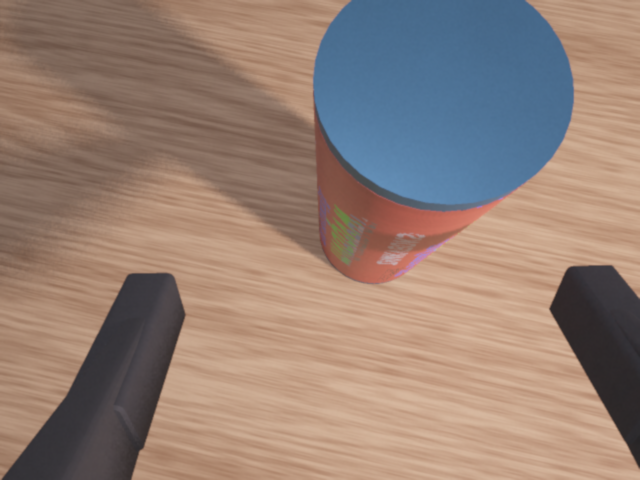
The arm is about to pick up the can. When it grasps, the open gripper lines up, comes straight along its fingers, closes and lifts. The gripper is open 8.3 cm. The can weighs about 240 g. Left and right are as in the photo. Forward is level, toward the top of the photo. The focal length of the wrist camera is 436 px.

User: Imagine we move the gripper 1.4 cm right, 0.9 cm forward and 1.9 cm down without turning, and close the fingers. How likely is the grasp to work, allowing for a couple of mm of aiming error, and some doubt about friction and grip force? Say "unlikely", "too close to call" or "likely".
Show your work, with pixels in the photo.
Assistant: Open fingertips: (258, 268) and (567, 262)
Their height above the table: 9.8 cm
Way in: clear.
Between the pads: nothing. They close 0.3 cm short of it.
Answer: unlikely

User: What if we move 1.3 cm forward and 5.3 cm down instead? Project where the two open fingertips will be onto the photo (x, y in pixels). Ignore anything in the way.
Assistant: (232, 271) and (472, 266)

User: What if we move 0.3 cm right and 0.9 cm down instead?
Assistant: (206, 299) and (549, 293)
